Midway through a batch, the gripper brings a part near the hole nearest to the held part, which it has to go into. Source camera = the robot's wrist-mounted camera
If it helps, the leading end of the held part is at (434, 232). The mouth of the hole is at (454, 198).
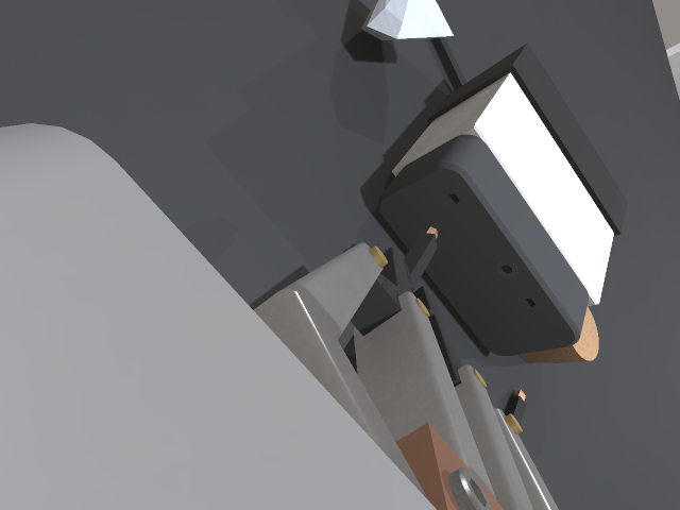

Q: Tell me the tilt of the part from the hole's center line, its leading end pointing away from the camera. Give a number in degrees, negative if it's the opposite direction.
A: 0.0

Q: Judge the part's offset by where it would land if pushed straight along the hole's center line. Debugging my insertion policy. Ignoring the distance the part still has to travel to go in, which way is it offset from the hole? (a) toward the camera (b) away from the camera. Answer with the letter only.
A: b

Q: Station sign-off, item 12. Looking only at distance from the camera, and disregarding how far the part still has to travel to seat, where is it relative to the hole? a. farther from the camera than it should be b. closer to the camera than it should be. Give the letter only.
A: a

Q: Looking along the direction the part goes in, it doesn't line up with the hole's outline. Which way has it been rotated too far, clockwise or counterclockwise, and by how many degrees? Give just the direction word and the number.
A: clockwise 28.9

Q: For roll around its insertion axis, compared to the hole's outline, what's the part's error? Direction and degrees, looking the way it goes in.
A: Clockwise 28.9°

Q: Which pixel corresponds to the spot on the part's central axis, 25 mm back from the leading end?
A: (406, 278)

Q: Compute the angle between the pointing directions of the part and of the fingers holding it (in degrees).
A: 35.1

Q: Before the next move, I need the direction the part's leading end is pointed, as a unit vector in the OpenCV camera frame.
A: [0.47, -0.60, 0.64]

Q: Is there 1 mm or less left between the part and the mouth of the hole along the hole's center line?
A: No

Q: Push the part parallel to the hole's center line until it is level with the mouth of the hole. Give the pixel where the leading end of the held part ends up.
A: (454, 199)

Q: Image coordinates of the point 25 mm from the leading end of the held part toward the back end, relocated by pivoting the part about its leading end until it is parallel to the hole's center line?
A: (406, 278)
